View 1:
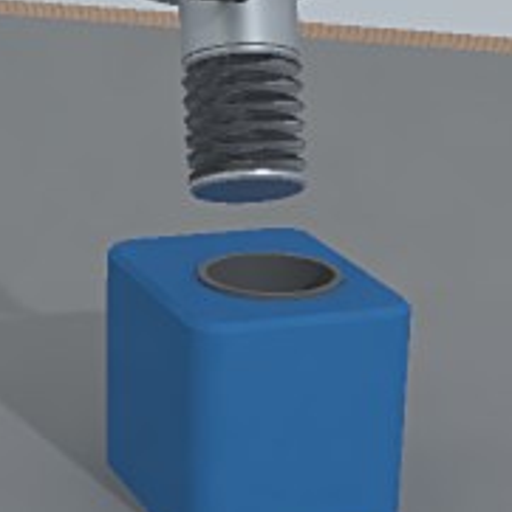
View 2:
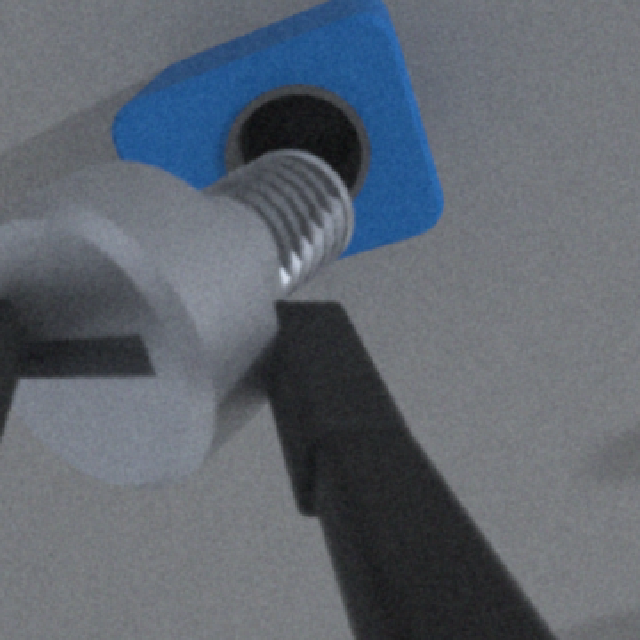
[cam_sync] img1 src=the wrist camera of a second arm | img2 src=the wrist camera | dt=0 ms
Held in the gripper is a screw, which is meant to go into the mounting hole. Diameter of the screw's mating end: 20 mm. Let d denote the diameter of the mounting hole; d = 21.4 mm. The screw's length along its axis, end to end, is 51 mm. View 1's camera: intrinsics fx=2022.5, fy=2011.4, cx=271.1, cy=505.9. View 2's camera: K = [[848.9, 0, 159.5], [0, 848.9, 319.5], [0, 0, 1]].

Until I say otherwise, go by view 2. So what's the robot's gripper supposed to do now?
Swing the screw's rear end 27° to the right and 9° nearer to the camera, pivoting on its tip. Move the screw 2 mm to the left and 4 mm nearer to the camera. Then guide it straight in.
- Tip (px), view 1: (248, 191)
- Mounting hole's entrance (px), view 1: (270, 272)
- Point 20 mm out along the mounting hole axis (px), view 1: (274, 154)
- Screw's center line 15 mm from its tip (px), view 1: (243, 100)
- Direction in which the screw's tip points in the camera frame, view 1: [0.06, 1.00, -0.06]
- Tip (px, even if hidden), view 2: (298, 209)
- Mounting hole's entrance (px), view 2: (296, 158)
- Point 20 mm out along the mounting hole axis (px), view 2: (288, 195)
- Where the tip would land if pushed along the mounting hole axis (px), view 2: (303, 182)
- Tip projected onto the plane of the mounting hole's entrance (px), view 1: (245, 274)

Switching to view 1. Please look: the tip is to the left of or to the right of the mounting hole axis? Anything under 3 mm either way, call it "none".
Left

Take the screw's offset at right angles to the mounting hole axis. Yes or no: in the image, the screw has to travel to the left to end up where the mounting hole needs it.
No

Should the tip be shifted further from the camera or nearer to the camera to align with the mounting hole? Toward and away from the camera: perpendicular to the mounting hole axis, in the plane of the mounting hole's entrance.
Further

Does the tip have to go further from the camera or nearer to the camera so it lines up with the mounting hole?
Further
